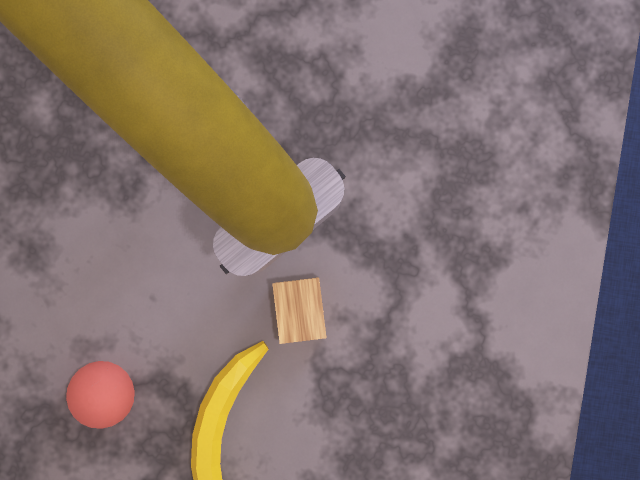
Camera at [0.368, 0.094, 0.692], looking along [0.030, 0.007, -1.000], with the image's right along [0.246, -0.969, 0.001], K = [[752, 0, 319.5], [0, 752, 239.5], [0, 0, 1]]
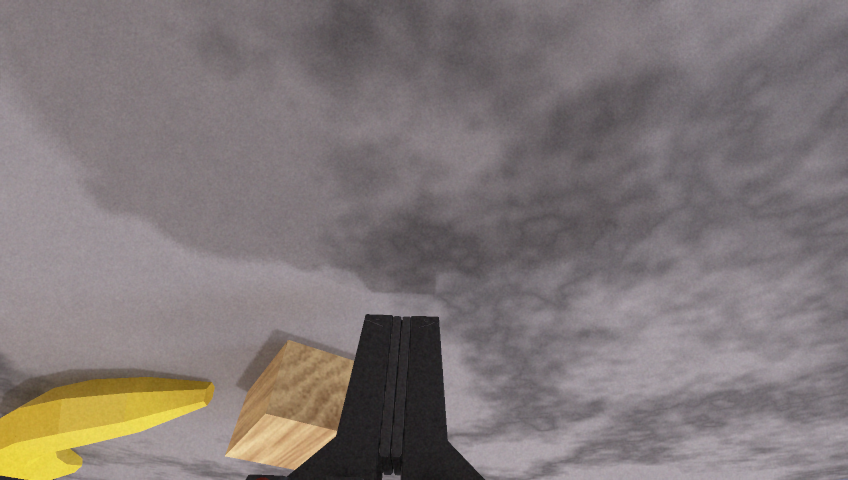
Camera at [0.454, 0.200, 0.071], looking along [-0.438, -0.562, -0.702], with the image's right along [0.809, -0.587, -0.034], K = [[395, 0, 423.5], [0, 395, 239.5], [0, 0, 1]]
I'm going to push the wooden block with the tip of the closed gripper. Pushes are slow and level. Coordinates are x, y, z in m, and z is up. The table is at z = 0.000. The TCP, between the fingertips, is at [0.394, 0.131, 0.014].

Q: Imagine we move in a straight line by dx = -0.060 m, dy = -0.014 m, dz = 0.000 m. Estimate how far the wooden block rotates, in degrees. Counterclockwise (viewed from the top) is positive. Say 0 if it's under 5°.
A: 25
